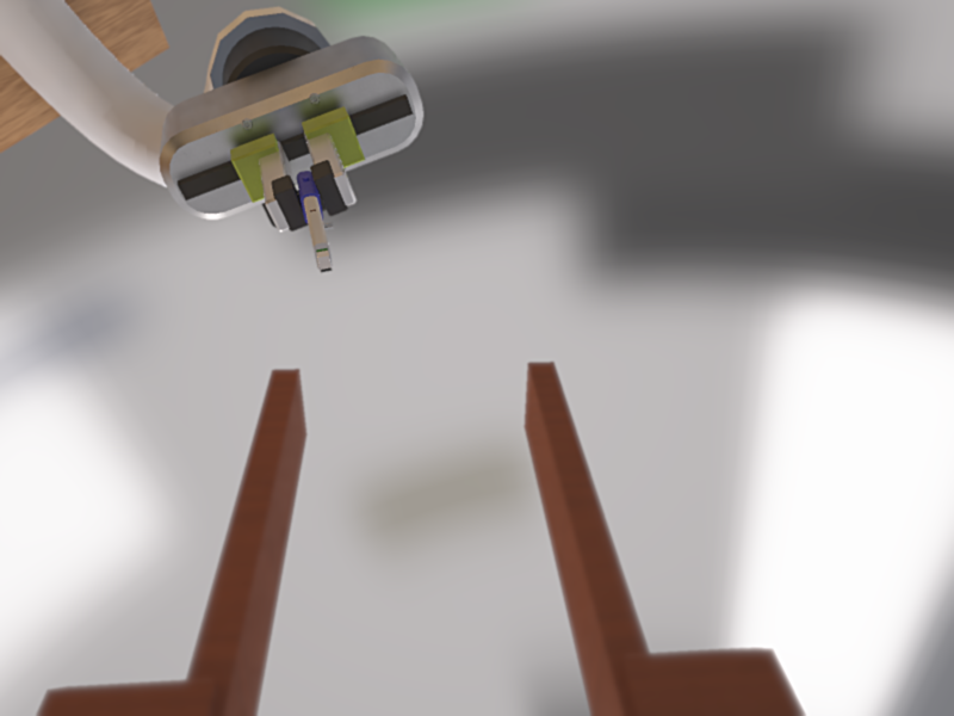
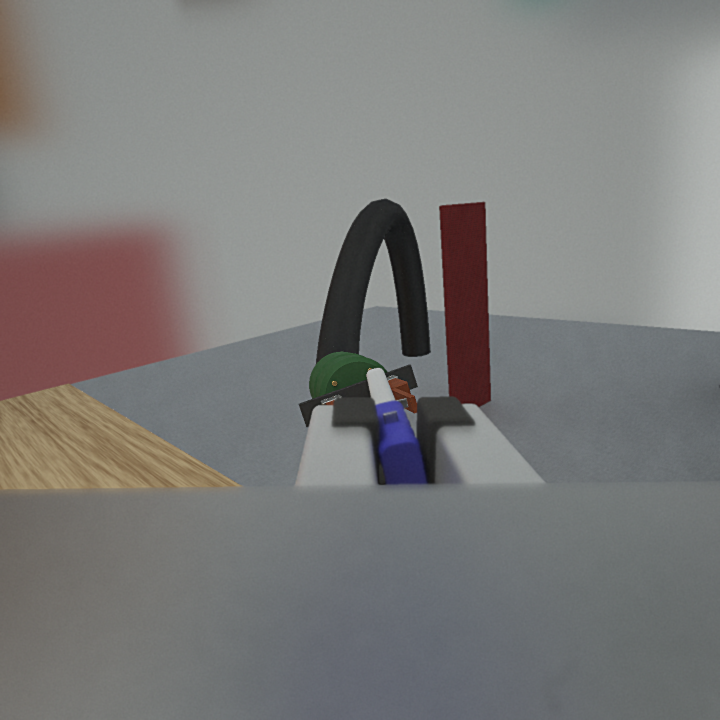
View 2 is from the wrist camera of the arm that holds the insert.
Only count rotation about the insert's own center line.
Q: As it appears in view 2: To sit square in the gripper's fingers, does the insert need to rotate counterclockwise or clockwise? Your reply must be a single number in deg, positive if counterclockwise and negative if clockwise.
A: -12
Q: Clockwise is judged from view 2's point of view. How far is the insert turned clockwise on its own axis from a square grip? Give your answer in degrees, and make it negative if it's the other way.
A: -12
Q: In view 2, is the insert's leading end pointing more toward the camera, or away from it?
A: away
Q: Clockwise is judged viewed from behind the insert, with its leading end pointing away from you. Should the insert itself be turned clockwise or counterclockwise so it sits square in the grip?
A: clockwise
